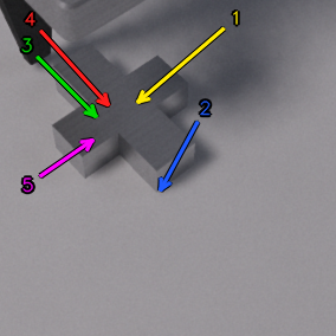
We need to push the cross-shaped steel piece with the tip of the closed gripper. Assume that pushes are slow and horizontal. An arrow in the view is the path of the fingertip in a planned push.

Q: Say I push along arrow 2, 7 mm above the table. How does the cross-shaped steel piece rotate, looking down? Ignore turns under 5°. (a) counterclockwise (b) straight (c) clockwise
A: c
